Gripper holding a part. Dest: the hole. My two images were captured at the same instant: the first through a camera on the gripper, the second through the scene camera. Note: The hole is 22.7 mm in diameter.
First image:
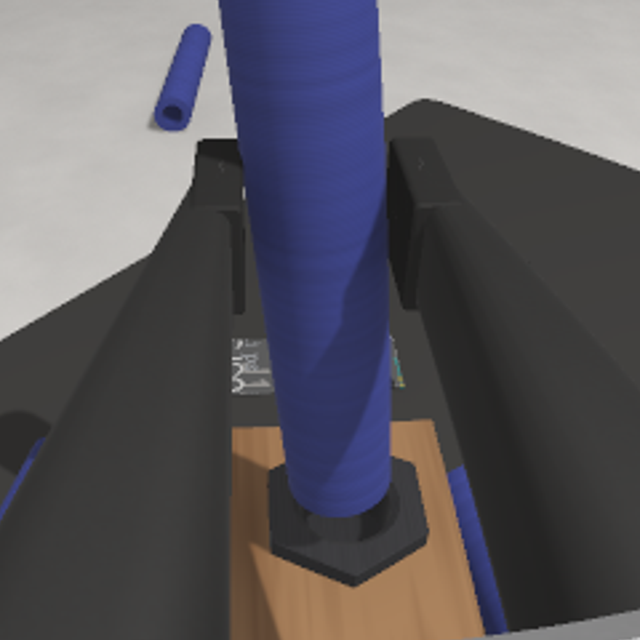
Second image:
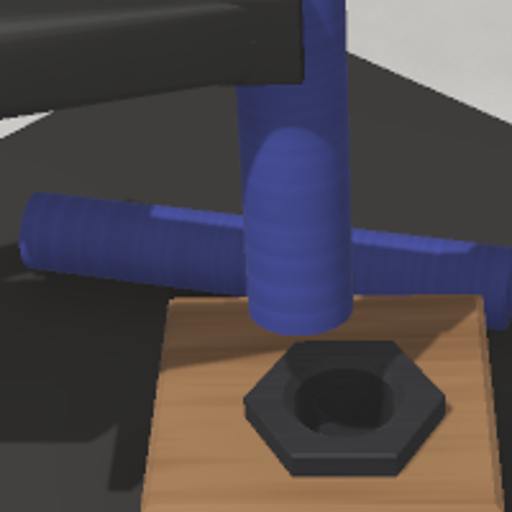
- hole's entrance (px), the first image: (346,500)
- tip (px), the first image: (339,476)
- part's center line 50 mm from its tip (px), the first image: (325,303)
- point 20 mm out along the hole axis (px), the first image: (352,450)
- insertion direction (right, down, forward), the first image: [0.00, 0.86, 0.51]
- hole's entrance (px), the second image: (343,395)
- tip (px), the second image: (300,307)
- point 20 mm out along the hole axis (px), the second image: (341,323)
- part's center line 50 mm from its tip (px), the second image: (292,95)
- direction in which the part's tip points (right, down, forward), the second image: [0.06, 0.88, 0.48]
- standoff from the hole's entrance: 21.5 mm
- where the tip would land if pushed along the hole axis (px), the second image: (304,383)
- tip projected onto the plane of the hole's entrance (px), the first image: (333,529)
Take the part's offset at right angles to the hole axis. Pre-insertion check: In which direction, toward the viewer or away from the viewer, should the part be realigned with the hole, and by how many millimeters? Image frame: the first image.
Away from the viewer, 9.2 mm
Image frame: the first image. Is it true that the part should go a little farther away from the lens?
Yes
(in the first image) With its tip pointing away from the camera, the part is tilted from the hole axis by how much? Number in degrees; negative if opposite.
1
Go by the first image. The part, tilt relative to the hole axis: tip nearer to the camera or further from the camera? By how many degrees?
further, 1°
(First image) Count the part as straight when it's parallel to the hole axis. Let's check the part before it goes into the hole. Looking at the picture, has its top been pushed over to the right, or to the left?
Left
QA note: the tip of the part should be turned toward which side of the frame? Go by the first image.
Left
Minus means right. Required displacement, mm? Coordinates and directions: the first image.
-2.3 mm
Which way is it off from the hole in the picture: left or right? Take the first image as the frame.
Left
